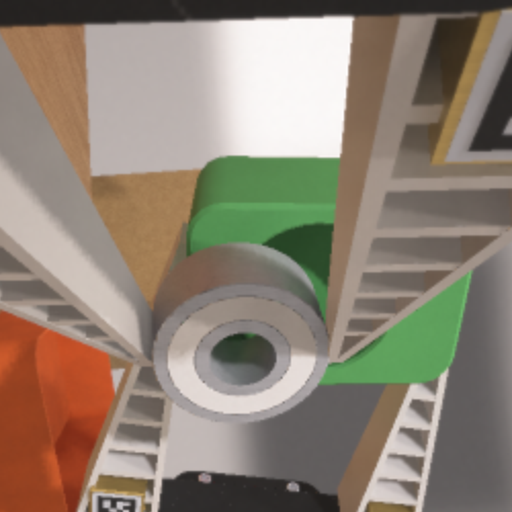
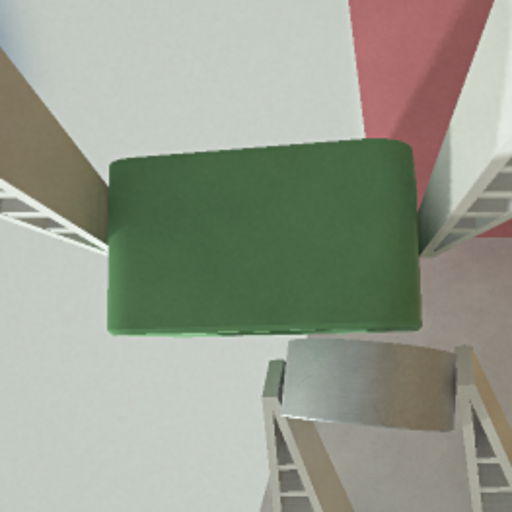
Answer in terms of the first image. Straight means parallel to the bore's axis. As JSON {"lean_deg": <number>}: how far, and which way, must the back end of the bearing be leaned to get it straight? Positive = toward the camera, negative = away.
{"lean_deg": 7}
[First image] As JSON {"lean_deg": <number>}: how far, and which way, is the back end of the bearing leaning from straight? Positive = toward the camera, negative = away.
{"lean_deg": -7}
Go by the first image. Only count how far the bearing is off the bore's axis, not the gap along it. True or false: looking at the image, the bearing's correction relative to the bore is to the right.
True
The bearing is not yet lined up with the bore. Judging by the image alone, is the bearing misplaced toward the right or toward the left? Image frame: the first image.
Toward the left
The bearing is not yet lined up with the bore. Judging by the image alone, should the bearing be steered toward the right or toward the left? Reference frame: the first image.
Toward the right
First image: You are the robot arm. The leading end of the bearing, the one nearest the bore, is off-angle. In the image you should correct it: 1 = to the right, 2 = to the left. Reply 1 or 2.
1
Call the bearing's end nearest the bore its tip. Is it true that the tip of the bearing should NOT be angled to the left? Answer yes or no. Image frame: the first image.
yes
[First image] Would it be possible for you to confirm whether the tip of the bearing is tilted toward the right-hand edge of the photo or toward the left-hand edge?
It is tilted toward the left-hand edge.
